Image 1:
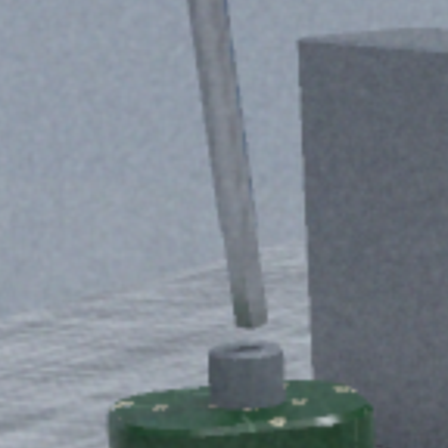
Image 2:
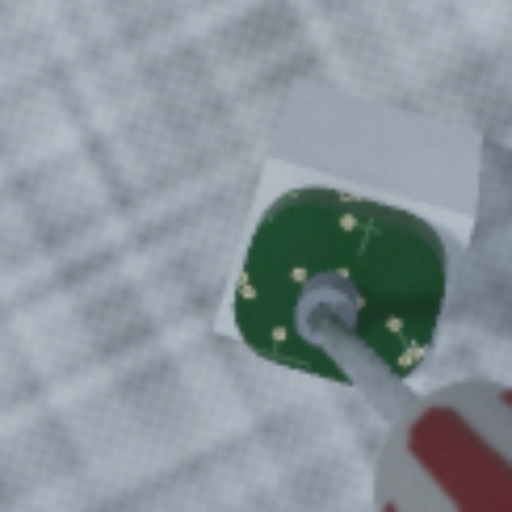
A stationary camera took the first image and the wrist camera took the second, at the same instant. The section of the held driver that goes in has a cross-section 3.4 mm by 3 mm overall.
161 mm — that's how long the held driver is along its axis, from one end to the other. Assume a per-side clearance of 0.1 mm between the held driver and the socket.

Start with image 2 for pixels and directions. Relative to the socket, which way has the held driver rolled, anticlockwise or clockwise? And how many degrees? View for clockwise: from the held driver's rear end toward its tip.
Unclear from this view: probably between 13° anticlockwise and 47° anticlockwise. A closer look or another angle would help.
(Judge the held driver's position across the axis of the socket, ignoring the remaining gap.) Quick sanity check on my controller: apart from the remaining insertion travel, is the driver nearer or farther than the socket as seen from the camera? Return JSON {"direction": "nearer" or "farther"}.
{"direction": "nearer"}
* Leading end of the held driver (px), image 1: (251, 321)
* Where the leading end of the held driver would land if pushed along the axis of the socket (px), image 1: (253, 348)
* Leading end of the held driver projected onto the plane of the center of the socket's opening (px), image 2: (322, 310)
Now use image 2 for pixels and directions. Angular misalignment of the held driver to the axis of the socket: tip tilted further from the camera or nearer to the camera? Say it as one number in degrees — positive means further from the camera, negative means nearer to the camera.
18
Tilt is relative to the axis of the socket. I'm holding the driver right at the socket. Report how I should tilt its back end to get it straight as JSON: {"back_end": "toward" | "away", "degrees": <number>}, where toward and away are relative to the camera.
{"back_end": "away", "degrees": 18}
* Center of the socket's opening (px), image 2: (325, 319)
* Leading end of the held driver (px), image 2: (320, 320)
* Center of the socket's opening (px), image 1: (245, 347)
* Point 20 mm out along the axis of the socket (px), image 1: (234, 133)
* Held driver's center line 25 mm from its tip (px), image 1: (217, 75)
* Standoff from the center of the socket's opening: 2.5 mm
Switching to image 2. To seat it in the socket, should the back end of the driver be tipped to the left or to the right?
left
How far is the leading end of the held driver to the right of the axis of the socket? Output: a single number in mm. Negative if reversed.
-0.5
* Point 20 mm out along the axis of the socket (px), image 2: (306, 398)
